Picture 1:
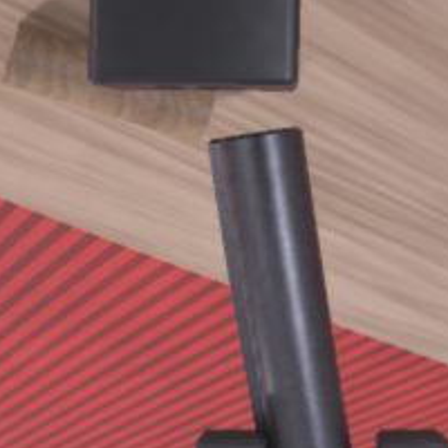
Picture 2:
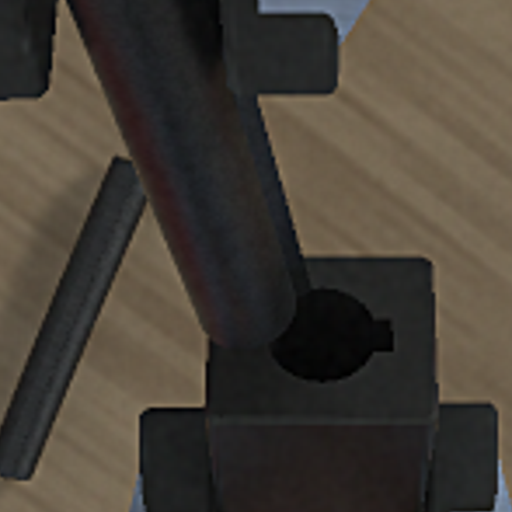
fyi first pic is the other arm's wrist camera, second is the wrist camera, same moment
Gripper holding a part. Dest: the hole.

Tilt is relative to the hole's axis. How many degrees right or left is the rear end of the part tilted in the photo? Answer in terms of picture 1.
9.2° right.

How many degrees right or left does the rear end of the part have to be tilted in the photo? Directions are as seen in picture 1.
9.2° left.

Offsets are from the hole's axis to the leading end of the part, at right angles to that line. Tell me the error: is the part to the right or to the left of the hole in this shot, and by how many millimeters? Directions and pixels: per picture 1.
To the right, 5.3 millimeters

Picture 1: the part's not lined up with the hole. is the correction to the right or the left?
to the left

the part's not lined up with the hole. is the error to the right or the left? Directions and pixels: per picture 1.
to the right
